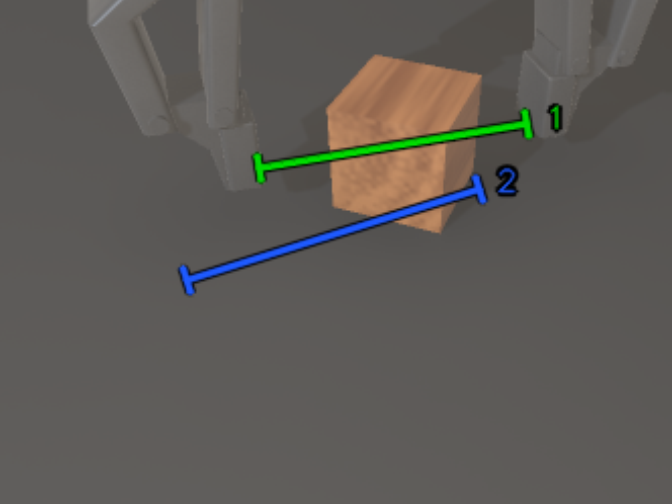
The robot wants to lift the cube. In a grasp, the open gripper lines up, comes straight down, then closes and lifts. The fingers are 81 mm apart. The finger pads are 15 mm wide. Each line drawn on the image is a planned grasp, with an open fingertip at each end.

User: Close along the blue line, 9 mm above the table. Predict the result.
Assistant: A finger catches its edge, and pushes it aside.
